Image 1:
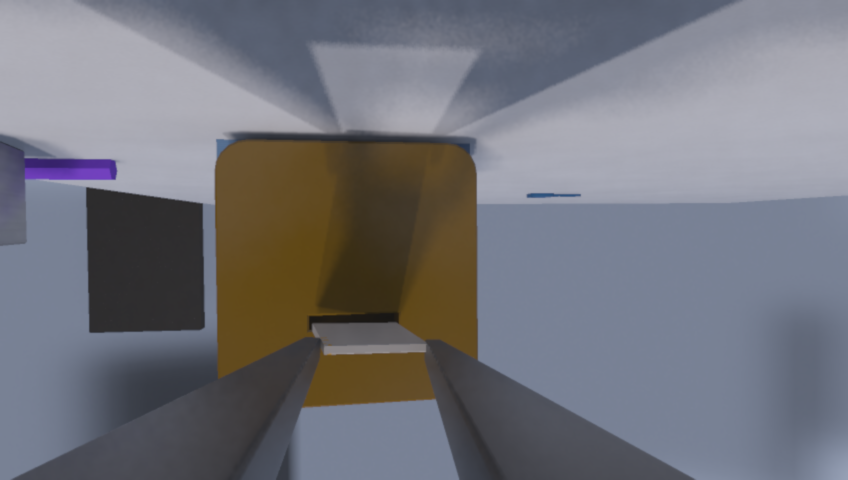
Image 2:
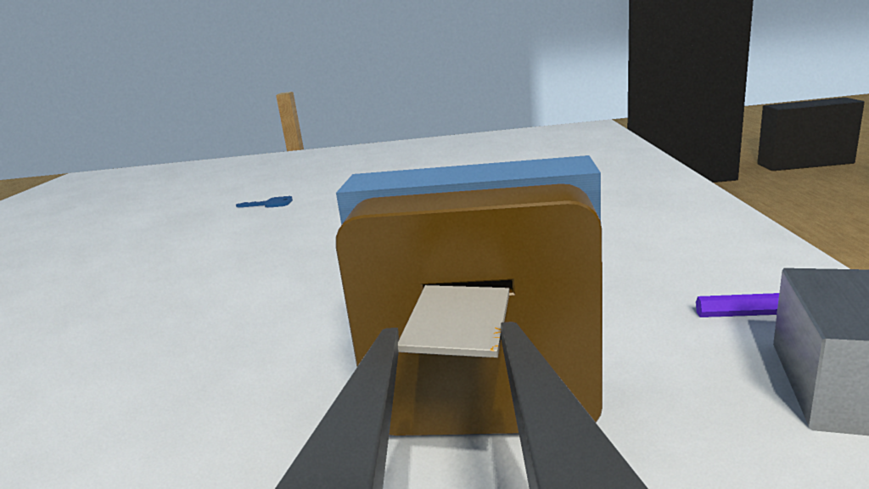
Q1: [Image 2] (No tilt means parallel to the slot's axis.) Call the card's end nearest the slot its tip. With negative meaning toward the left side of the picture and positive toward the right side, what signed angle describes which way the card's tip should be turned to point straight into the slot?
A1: -6°

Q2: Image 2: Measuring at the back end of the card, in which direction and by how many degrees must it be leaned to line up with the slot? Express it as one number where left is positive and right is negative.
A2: -6°

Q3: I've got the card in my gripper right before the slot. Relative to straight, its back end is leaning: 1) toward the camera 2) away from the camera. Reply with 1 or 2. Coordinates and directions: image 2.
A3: 2

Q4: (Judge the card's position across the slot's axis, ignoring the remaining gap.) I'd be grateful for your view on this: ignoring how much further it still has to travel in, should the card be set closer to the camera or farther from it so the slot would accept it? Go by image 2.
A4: farther

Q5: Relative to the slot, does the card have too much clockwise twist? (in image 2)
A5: Yes.

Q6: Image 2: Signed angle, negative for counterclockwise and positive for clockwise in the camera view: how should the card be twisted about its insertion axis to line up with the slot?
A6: -2°
